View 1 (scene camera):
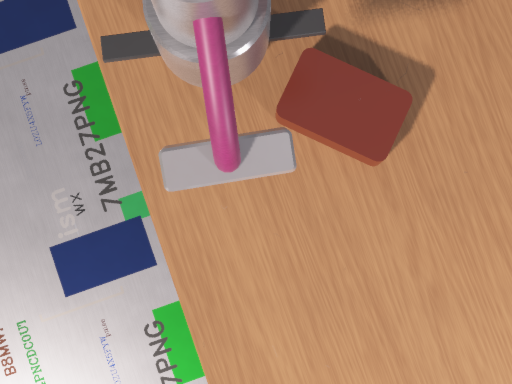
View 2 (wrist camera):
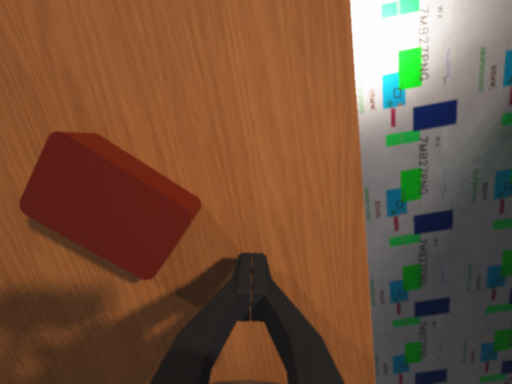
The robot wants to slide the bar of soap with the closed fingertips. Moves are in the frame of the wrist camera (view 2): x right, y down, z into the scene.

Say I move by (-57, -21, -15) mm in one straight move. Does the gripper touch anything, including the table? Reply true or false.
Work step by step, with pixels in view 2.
Path of the gripper's tip: (252, 264) to (153, 235)
Height above the table: 15 mm to 25 mm
After 37 mm, a finger hits the bar of soap at (177, 240).
Answer: true
